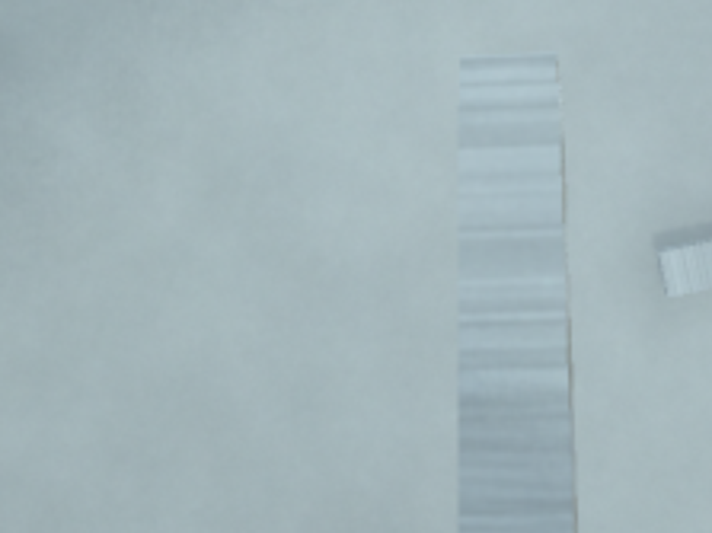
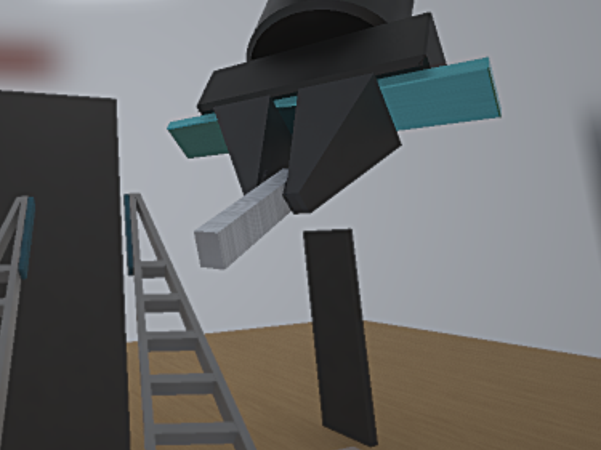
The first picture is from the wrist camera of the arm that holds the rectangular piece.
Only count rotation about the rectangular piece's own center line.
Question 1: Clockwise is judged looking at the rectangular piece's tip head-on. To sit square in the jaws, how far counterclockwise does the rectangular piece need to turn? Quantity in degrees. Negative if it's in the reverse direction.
4
